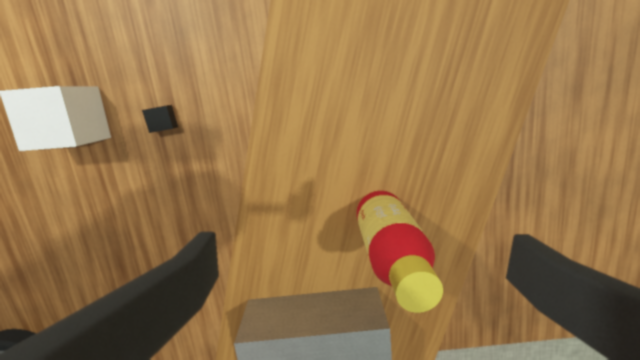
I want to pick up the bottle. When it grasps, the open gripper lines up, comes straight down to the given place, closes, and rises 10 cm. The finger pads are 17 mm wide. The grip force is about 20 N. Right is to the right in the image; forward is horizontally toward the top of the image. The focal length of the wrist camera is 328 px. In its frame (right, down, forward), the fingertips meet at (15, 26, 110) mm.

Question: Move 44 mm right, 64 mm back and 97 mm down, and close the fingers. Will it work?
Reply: Yes

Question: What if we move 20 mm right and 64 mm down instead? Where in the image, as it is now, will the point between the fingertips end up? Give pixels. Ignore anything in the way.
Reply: (386, 195)

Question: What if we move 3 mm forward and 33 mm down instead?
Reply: (353, 212)

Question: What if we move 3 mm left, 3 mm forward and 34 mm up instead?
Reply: (370, 319)
